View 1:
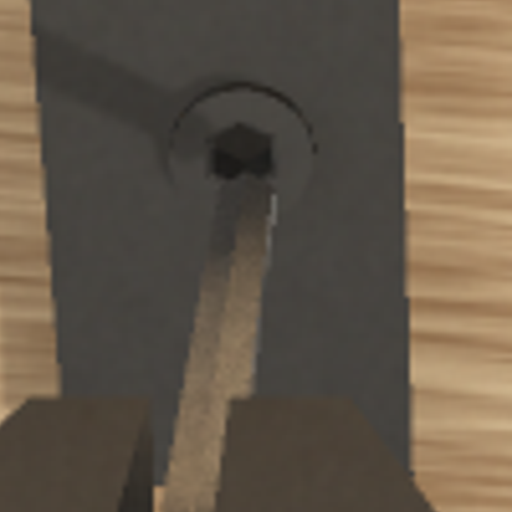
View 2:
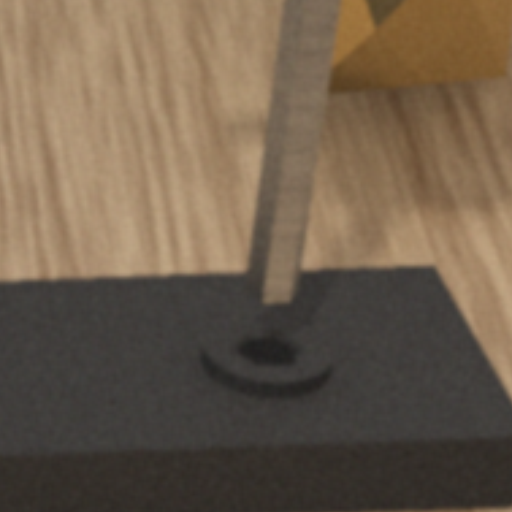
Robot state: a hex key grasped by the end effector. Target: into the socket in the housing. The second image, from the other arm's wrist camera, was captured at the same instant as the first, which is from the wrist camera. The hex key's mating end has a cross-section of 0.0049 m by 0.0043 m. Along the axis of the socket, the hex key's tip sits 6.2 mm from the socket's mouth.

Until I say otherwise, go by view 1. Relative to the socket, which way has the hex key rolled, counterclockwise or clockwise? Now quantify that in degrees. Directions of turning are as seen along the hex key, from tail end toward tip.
Clockwise, 2 degrees
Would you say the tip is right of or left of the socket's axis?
Right
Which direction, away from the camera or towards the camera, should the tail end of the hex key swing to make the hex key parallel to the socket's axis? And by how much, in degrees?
Towards, 1 degree
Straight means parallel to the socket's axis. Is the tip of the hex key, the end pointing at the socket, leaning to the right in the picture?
Yes
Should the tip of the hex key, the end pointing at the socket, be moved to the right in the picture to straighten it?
No
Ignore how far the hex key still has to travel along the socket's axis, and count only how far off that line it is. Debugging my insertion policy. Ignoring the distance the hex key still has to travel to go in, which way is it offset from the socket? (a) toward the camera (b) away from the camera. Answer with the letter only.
b
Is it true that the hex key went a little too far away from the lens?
Yes
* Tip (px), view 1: (247, 198)
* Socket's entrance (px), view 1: (241, 157)
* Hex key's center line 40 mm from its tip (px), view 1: (205, 472)
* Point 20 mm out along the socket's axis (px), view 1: (234, 264)
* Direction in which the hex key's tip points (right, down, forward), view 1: [0.06, -0.30, 0.95]
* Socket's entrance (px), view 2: (268, 348)
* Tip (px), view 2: (270, 294)
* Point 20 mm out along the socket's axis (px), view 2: (303, 157)
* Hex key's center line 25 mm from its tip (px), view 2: (306, 39)
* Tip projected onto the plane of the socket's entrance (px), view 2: (260, 351)
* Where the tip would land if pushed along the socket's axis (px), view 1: (248, 167)
